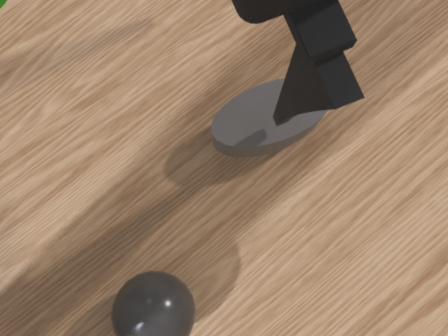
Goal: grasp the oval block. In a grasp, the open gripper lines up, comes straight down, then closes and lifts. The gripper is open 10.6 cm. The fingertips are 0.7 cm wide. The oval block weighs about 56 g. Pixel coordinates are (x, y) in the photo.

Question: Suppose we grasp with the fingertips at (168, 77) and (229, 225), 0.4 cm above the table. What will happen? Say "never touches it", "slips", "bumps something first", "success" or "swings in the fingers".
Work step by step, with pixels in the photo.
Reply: Way in: clear.
Between the pads: nothing. They close 0.7 cm to the side of it.
Answer: never touches it
